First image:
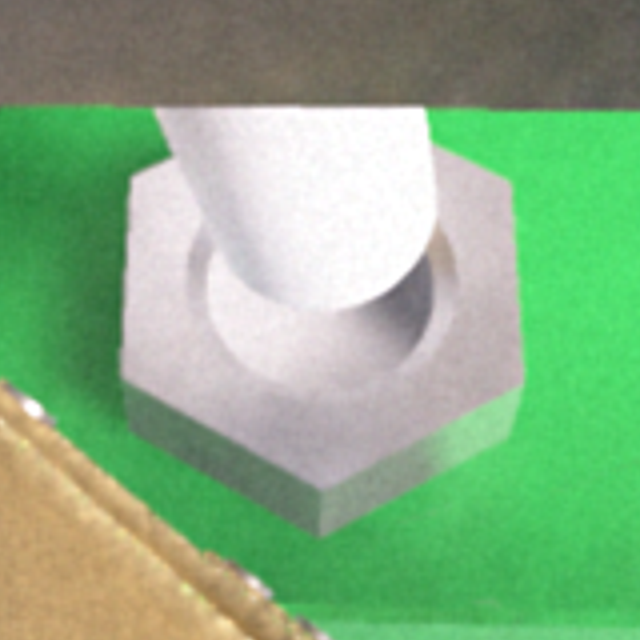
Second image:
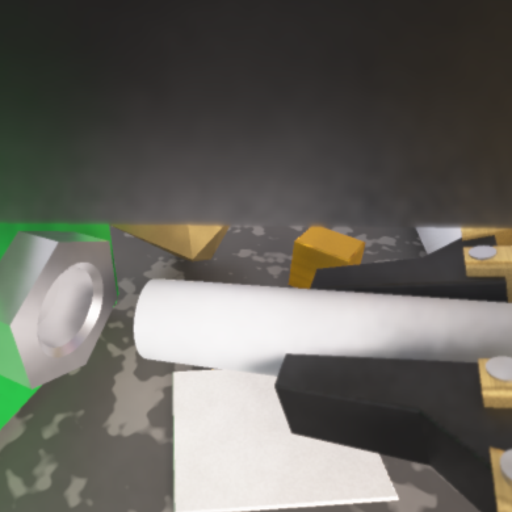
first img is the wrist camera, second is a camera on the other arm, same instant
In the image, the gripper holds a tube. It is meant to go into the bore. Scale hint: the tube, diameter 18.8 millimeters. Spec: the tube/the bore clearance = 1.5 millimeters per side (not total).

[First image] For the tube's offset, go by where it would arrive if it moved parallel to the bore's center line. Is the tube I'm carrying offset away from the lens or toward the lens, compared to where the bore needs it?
It's offset toward the lens.
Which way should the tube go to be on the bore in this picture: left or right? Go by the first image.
right
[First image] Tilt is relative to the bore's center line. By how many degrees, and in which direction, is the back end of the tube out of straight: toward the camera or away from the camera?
9°, toward the camera
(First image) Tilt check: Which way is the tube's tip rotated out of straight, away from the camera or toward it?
The tip is rotated 9° away from the camera.
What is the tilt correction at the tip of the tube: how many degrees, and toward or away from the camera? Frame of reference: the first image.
9° toward the camera
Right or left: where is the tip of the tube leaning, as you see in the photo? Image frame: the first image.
right
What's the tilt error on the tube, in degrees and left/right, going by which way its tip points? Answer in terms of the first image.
7° right
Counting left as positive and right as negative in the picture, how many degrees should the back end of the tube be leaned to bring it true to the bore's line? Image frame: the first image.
-7°
